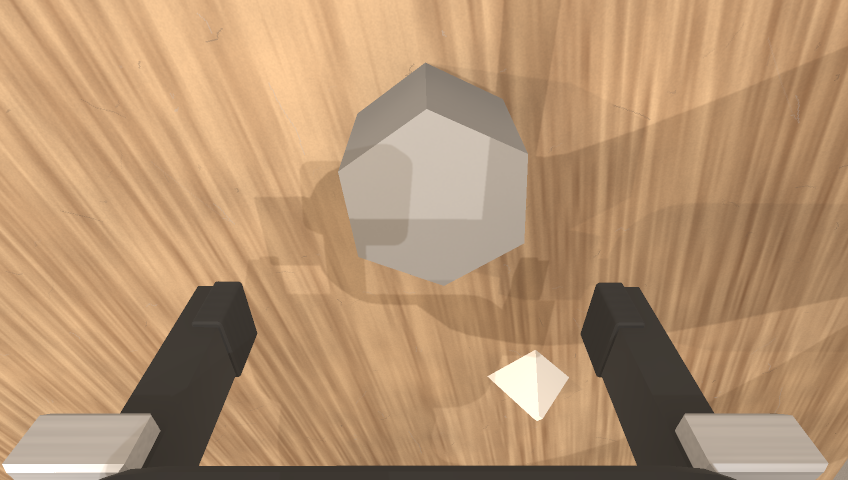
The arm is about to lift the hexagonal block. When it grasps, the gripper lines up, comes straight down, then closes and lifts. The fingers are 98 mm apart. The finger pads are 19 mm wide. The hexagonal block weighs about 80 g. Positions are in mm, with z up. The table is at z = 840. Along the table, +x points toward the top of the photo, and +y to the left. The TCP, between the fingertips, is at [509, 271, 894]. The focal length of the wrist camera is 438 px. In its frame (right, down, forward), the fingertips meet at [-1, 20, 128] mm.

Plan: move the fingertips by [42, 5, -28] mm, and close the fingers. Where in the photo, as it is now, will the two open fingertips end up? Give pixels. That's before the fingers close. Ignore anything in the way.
[230, 132] and [572, 134]

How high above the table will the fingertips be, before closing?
26 mm

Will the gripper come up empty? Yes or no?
No

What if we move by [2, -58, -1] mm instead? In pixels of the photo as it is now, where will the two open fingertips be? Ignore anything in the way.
[451, 300] and [786, 301]

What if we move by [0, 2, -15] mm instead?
[260, 273] and [566, 274]

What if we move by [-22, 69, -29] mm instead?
[103, 296] and [366, 297]

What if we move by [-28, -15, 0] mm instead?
[316, 369] and [614, 369]
